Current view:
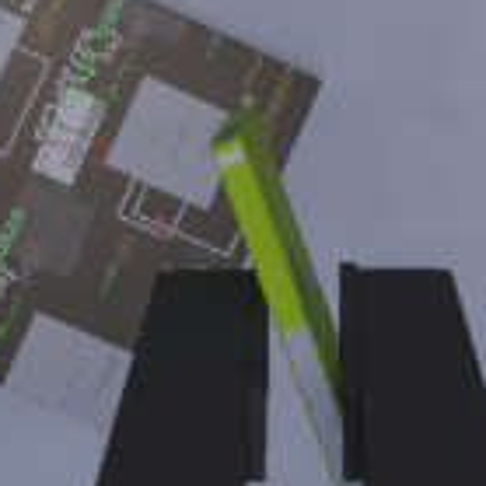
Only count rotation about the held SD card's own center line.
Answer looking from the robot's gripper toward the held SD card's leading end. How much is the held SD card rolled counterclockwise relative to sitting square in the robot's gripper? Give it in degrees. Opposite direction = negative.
+21

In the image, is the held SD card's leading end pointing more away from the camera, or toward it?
Away
